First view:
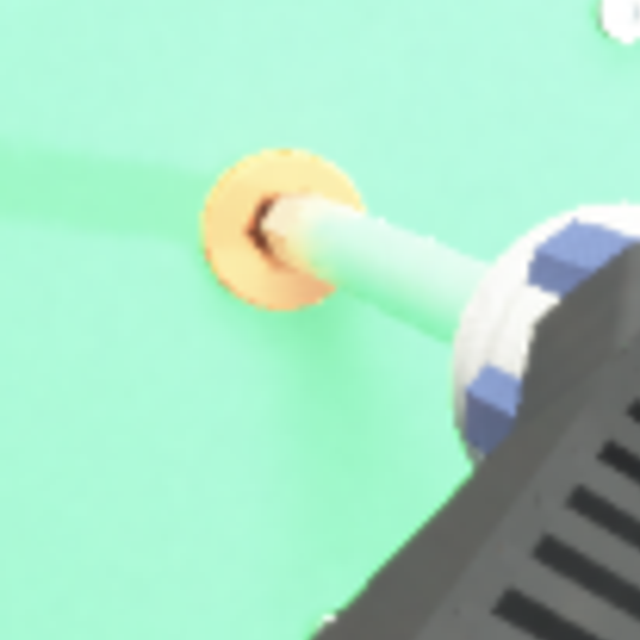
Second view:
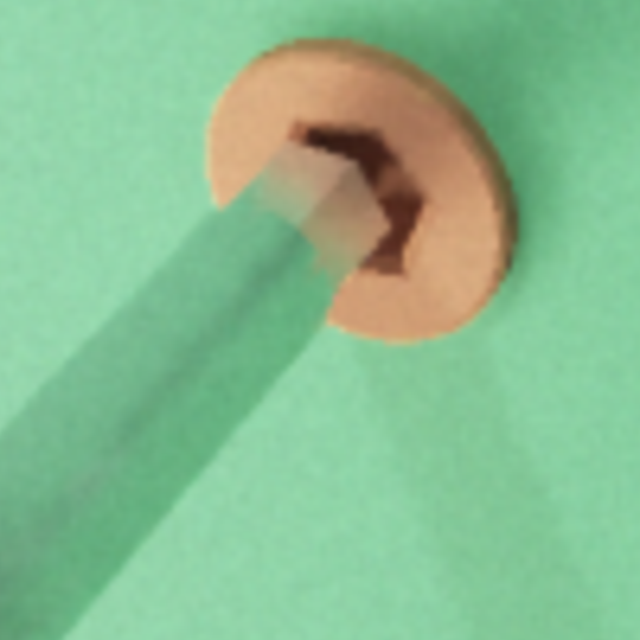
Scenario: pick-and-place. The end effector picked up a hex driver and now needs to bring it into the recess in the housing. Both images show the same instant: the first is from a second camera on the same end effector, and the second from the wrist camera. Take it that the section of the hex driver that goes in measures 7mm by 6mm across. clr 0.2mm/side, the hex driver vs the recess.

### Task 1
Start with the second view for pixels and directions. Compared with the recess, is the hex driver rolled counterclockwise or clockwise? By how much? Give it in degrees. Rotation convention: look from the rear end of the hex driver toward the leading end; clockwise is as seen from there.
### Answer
10 deg clockwise

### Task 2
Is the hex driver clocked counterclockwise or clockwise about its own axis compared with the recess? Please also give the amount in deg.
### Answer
10 deg clockwise

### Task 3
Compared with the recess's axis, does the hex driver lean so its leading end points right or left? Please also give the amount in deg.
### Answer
3 deg right
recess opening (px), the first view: (287, 233)
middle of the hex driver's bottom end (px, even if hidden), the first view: (296, 226)
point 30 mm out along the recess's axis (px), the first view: (369, 289)
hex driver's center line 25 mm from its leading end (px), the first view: (368, 259)
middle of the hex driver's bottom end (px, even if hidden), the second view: (323, 203)
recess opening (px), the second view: (351, 197)
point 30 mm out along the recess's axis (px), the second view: (177, 429)
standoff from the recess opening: 1.4 mm
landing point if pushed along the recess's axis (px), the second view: (331, 193)
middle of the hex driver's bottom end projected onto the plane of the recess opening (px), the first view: (292, 223)

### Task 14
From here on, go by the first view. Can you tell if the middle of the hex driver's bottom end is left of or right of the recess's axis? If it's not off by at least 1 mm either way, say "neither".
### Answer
neither
